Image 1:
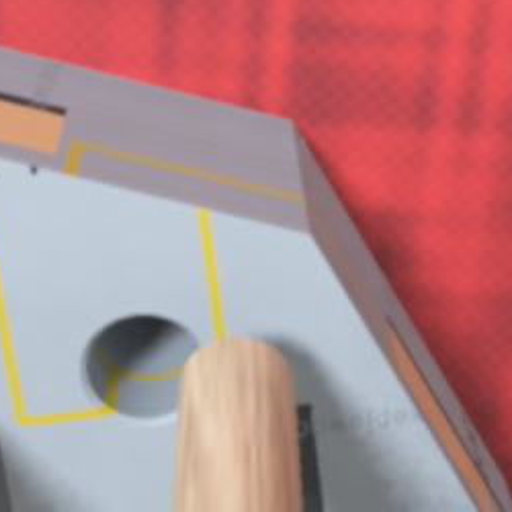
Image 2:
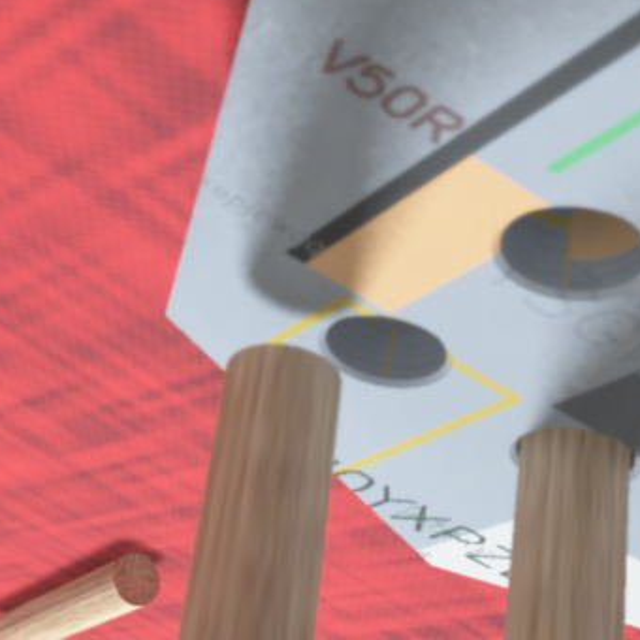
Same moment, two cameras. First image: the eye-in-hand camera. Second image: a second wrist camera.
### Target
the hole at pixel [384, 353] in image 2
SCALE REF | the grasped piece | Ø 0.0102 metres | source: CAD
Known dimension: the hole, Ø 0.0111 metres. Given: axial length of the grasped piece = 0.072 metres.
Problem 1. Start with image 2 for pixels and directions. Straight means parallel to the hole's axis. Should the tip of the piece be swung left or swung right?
It should be swung right.
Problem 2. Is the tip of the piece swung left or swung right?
It's swung left.
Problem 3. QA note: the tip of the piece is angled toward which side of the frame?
Left
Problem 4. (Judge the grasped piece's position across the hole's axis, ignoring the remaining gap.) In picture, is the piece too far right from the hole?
No
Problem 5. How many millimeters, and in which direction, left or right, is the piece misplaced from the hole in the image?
8.3 mm, left
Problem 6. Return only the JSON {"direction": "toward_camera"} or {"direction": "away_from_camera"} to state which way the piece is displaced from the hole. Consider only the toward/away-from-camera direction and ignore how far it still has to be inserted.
{"direction": "toward_camera"}
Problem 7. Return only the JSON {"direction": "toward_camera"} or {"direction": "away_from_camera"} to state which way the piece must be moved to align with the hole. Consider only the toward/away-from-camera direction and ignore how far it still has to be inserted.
{"direction": "away_from_camera"}
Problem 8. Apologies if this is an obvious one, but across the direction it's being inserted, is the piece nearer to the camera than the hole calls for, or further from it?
nearer
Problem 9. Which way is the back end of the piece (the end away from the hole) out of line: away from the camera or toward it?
Toward it
